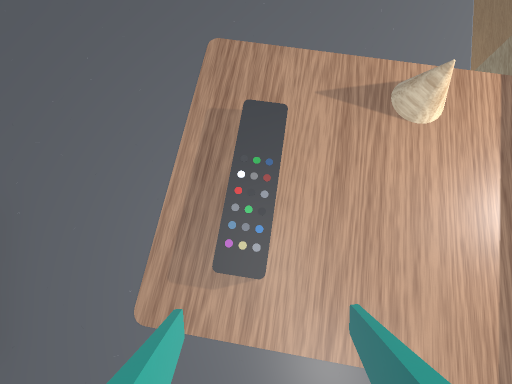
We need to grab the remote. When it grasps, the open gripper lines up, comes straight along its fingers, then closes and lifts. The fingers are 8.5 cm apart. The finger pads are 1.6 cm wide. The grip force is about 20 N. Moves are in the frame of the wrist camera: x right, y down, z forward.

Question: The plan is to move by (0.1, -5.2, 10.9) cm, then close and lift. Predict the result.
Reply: It's held firmly, and lifts cleanly.
